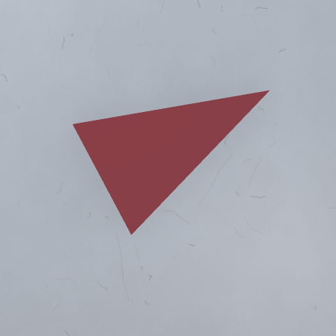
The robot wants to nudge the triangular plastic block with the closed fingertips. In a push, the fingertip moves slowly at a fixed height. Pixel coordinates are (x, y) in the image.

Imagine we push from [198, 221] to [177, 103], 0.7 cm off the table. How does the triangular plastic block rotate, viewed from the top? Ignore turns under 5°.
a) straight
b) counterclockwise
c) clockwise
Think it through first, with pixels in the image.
In the image, it goes mostly up.
The center of mass is at [156, 149].
The push's line passes right of the center of mass.
Pushing up, right of the center of mass, turns it counterclockwise.
Answer: b
